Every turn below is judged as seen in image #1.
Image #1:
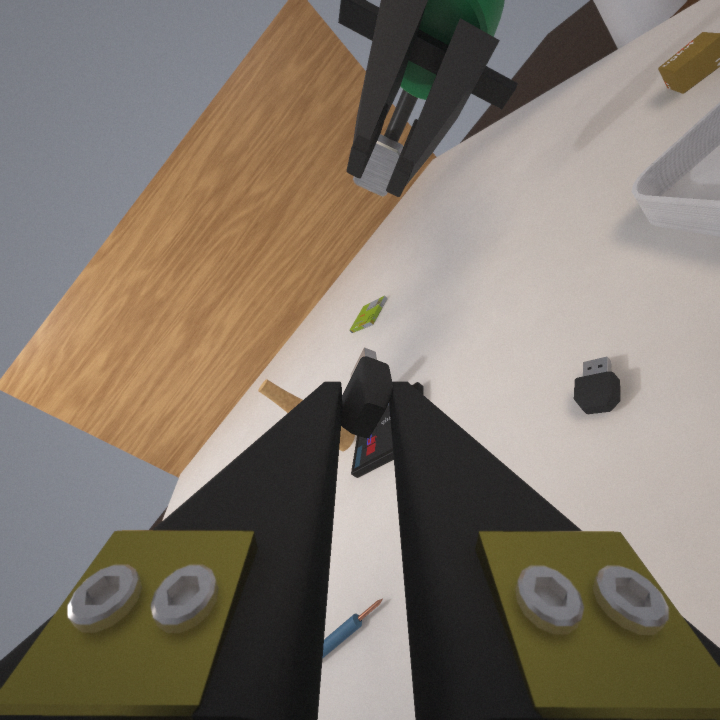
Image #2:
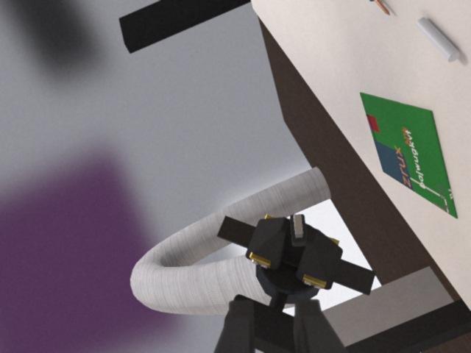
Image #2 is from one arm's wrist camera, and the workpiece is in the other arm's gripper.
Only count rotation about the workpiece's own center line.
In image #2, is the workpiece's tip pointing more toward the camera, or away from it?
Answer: toward
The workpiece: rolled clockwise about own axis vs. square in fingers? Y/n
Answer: yes
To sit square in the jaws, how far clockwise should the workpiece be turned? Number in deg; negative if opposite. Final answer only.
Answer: -24
